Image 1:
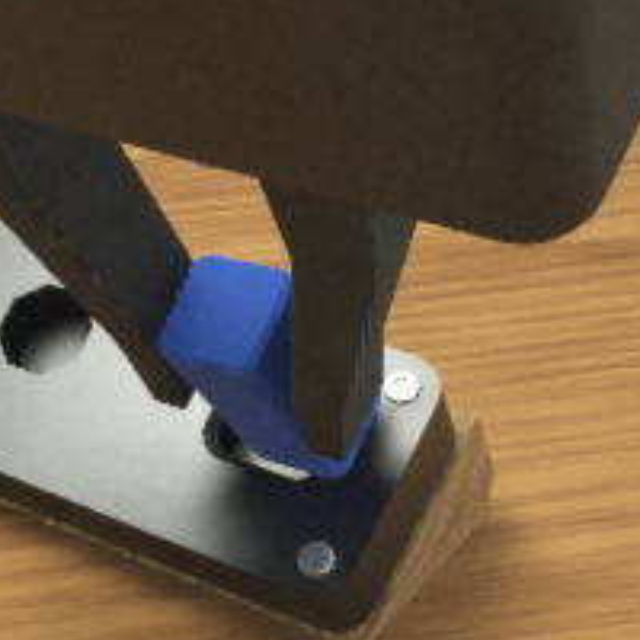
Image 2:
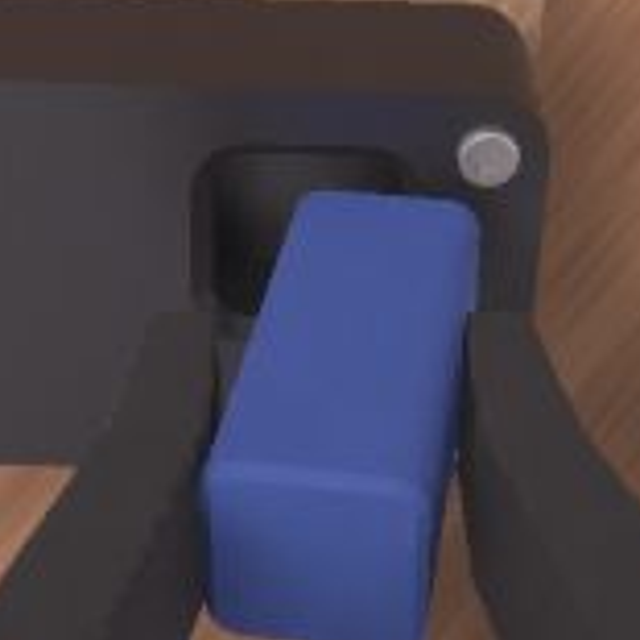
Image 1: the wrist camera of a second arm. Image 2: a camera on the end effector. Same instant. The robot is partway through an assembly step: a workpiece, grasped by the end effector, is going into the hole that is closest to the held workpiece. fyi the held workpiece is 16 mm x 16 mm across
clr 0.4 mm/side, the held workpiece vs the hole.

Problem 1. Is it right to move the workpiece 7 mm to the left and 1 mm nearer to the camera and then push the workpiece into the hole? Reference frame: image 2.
Not yet. Swing the workpiece's back end 10 degrees to the right, pivoting on its tip. Then make that move, and slide it straight in.
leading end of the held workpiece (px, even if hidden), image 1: (319, 424)
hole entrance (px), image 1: (280, 413)
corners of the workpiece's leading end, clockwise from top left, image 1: (296, 371), (381, 392), (342, 478), (258, 454)
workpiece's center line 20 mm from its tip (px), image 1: (271, 368)
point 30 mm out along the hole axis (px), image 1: (238, 333)
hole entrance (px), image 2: (305, 248)
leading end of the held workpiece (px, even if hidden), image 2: (386, 269)
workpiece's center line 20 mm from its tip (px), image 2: (353, 405)
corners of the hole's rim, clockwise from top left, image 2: (211, 161), (404, 167), (394, 329), (211, 325)
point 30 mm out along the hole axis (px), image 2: (303, 454)
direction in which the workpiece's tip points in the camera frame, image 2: [0.17, -0.52, 0.84]
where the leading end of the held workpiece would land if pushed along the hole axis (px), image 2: (385, 253)
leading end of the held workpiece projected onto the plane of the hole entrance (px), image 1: (322, 430)

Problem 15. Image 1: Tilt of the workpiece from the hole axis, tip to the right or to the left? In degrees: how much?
7 degrees right

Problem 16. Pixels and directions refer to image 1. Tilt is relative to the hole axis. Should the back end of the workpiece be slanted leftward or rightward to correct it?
It should be slanted rightward.
